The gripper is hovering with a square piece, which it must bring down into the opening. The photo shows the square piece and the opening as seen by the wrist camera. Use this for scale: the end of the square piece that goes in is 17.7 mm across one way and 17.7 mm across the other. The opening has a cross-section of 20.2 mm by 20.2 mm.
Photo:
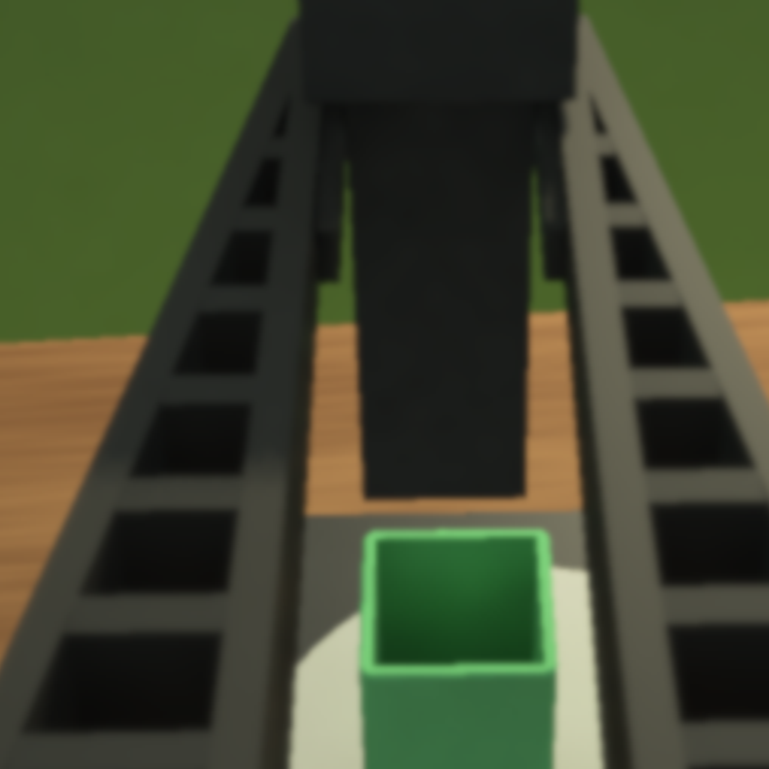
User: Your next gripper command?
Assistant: Shift the square piece 1 mm right and 1 mm away from the camera. Then push it straight in.
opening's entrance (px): (457, 598)
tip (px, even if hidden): (444, 448)
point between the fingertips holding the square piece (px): (439, 43)
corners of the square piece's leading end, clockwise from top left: (375, 402), (511, 400), (516, 498), (372, 500)
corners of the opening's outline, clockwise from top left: (375, 538), (537, 535), (544, 663), (371, 666)
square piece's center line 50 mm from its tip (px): (439, 76)
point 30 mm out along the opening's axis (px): (456, 415)
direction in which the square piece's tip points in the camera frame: [-0.01, 0.82, 0.57]
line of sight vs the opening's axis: 42°
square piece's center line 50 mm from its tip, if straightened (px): (440, 76)
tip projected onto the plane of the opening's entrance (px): (445, 607)
